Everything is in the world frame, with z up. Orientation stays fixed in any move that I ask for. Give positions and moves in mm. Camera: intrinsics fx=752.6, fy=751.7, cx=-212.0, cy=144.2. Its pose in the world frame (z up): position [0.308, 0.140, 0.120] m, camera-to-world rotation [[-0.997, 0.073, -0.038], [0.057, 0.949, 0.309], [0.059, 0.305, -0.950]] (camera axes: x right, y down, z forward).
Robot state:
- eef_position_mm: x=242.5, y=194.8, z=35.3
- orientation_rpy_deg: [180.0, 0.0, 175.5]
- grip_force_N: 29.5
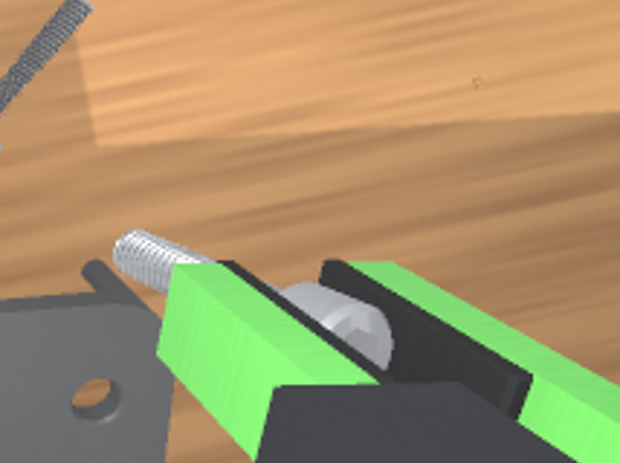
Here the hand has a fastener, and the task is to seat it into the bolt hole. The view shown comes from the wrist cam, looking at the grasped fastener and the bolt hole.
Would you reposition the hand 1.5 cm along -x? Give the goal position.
x=227.5, y=194.8, z=35.3
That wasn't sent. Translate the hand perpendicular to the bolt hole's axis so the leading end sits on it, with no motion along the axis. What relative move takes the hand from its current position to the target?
x=3.3, y=29.7, z=0.0
